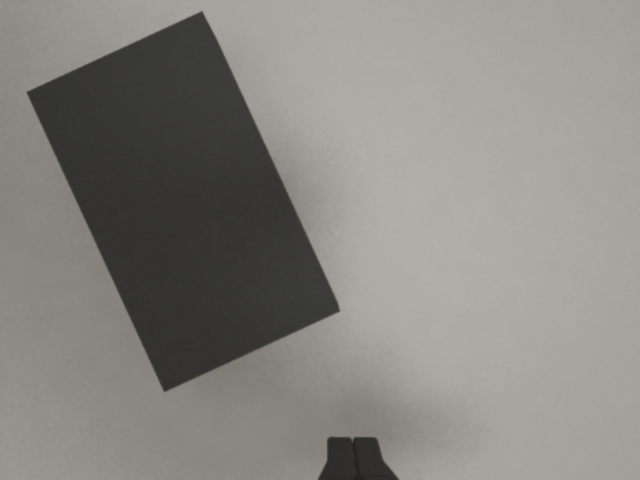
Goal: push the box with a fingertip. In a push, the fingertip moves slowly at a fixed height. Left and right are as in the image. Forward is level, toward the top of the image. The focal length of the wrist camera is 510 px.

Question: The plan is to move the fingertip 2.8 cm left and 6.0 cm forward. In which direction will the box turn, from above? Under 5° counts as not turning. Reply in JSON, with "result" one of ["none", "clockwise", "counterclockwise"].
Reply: {"result": "counterclockwise"}

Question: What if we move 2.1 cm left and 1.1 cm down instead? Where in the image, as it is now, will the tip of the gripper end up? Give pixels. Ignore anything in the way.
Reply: [285, 443]
